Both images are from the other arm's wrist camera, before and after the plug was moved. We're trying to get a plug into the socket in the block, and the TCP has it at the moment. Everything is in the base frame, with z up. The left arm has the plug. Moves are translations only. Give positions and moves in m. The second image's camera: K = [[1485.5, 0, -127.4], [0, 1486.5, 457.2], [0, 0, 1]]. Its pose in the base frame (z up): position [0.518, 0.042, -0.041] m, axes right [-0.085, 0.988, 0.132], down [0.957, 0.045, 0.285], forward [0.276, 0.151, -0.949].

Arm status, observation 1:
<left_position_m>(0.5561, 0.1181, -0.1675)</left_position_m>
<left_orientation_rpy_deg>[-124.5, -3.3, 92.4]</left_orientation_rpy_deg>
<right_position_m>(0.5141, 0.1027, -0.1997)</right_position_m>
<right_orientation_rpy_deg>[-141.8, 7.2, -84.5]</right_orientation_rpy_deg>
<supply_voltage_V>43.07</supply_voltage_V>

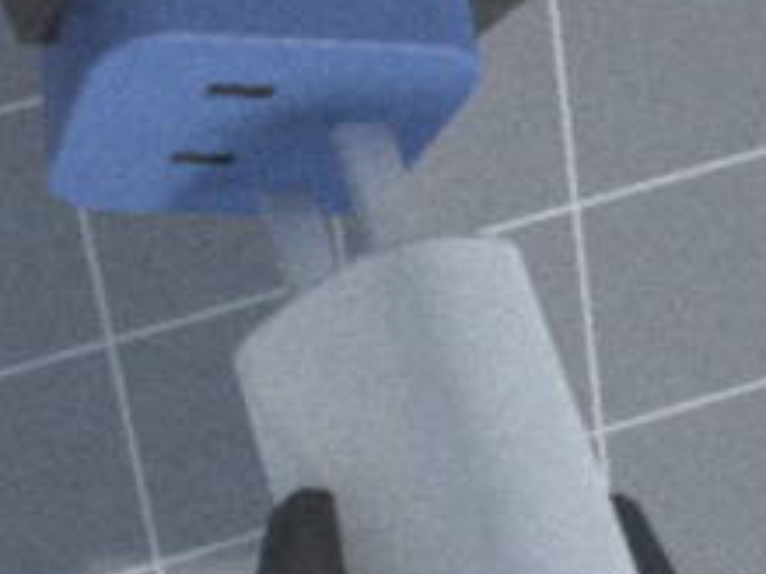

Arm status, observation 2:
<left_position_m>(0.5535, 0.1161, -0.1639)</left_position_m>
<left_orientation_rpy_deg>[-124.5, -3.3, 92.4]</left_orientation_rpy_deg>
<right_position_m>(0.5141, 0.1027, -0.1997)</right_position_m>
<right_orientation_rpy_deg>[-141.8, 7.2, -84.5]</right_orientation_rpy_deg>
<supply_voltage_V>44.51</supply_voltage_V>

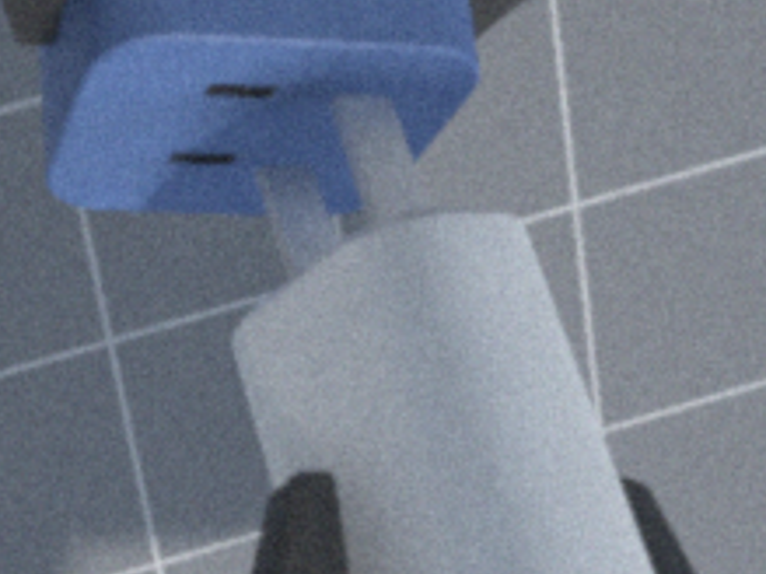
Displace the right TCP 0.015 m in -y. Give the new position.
(0.5141, 0.0877, -0.1997)
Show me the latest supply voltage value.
44.51 V
